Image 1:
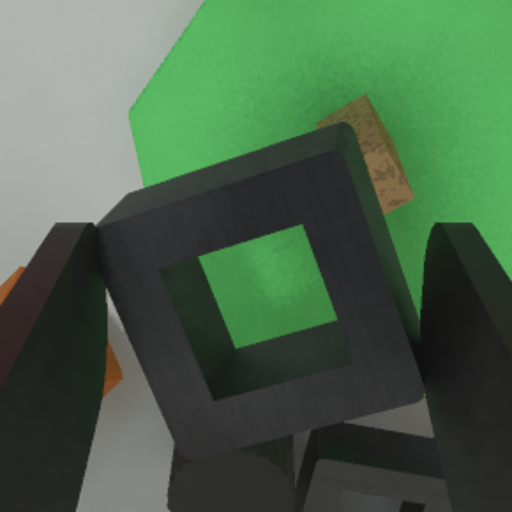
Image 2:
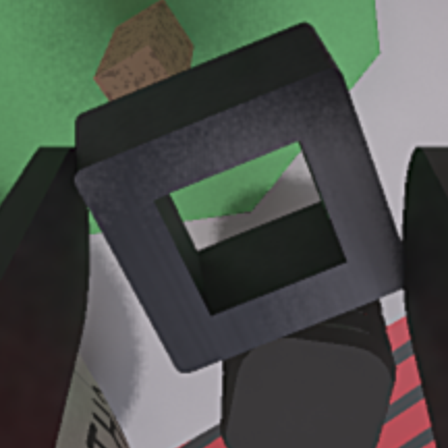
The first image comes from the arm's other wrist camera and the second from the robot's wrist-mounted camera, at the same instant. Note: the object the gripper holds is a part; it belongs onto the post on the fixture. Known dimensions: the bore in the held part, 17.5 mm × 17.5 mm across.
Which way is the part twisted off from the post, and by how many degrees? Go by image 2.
Clockwise, 10.5°
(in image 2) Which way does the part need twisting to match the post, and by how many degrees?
Counterclockwise, 10.5°
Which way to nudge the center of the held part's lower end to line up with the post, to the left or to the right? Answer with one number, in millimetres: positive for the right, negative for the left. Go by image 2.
-15
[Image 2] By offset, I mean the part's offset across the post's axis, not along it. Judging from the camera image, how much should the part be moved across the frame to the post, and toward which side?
15 mm toward the left
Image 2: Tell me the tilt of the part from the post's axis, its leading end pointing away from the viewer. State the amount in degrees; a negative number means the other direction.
-2.7
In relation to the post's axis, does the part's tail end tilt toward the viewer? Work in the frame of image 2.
no
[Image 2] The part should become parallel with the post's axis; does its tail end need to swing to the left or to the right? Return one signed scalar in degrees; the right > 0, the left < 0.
-9.2
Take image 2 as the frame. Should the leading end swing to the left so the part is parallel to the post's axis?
no
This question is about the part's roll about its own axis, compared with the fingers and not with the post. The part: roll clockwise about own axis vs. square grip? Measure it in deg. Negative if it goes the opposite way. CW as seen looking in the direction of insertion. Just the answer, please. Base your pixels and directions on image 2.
-20.5
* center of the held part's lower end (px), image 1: (274, 270)
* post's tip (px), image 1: (370, 187)
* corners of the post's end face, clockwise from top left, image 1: (325, 177), (383, 144), (414, 198), (357, 229)
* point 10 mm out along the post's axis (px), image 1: (376, 211)
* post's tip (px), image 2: (139, 89)
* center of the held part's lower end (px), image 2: (235, 172)
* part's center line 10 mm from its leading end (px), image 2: (247, 210)
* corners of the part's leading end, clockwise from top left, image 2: (70, 116), (310, 17), (383, 221), (169, 307)
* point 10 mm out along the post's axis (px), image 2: (132, 111)
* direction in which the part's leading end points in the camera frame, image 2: [-0.15, -0.49, 0.86]
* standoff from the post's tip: 32 mm
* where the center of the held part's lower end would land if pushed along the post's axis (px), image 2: (237, 91)
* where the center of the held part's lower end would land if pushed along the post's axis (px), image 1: (272, 185)
